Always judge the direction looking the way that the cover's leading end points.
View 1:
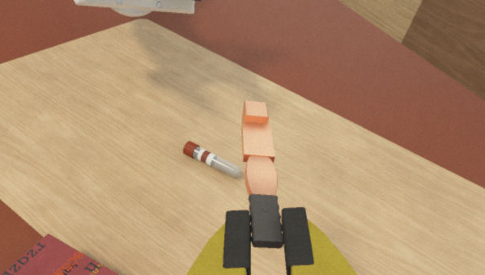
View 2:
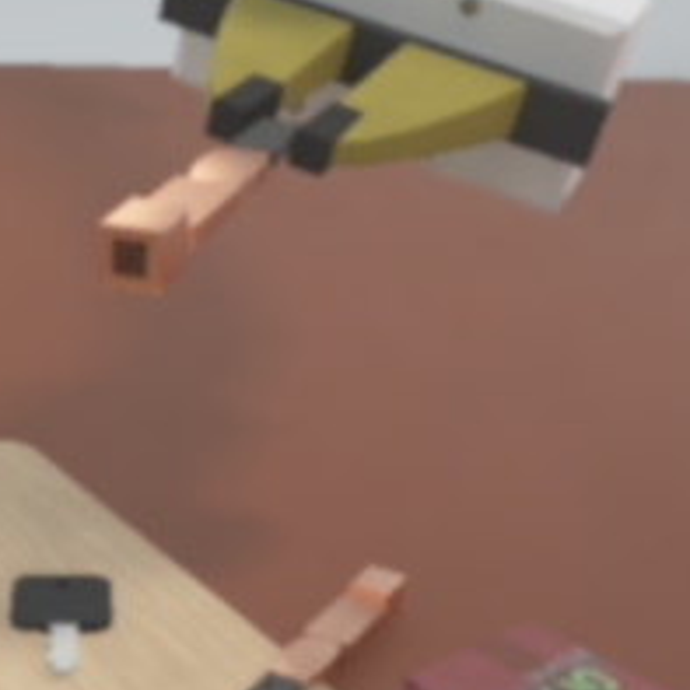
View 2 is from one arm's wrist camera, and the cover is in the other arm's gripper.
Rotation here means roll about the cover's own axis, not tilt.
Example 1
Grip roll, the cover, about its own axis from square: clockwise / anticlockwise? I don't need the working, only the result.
clockwise
